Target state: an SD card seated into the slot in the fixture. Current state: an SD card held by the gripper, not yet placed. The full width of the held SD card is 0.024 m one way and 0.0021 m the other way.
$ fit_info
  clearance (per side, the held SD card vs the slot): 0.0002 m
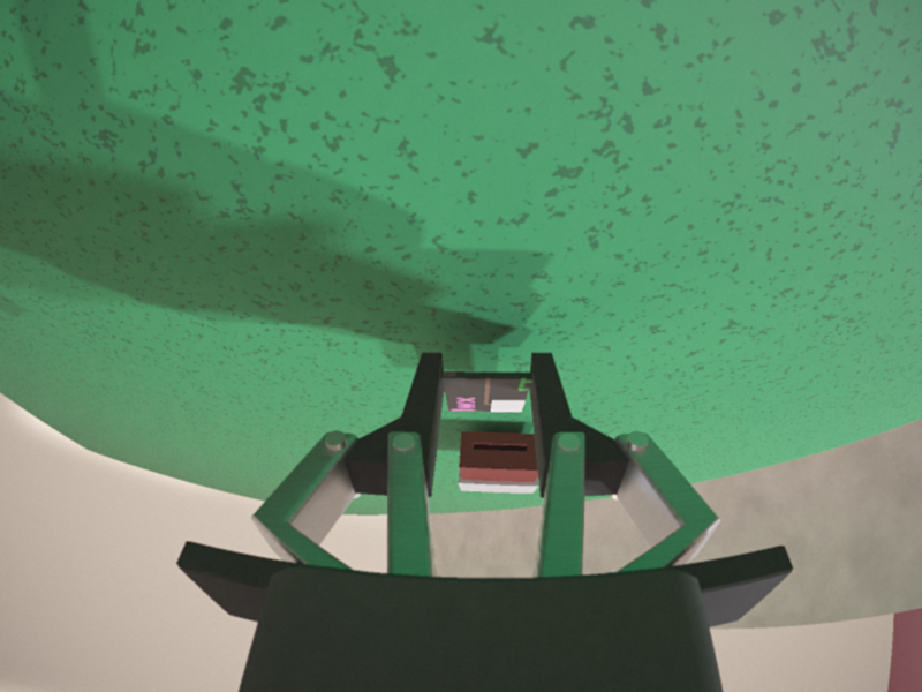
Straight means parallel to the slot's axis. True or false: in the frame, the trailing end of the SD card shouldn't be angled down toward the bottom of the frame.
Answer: True
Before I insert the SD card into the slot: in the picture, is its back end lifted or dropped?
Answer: Dropped
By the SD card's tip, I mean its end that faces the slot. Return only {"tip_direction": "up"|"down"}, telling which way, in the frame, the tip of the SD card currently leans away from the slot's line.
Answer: {"tip_direction": "up"}
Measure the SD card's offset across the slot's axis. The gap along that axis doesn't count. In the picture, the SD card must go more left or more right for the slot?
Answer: More right
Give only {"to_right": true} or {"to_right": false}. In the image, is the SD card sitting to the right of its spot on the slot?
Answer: {"to_right": false}
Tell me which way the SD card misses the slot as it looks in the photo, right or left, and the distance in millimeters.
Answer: Left, 7 millimeters
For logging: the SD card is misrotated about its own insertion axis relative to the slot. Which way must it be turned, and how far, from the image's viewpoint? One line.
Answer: clockwise 2 degrees
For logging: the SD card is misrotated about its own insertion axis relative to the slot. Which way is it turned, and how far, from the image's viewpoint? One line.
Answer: counterclockwise 2 degrees
